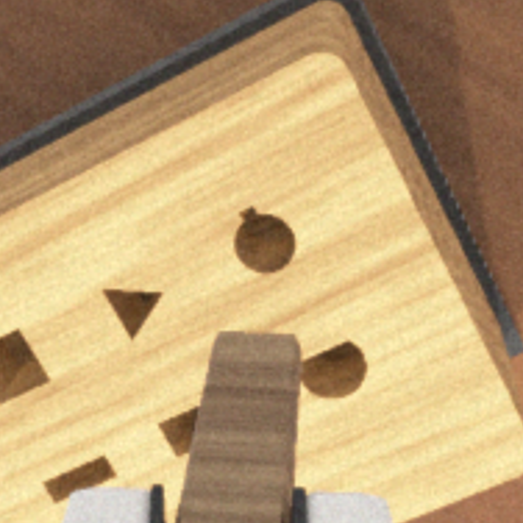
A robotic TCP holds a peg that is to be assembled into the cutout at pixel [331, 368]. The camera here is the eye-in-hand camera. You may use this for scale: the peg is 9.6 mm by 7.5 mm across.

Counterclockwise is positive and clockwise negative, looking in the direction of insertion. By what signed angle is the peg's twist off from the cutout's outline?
-29°
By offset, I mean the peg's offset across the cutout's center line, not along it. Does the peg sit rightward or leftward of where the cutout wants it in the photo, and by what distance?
Leftward, 9.2 mm
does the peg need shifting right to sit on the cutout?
yes
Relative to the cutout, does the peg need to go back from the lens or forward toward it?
Back from the lens, 19.6 mm.
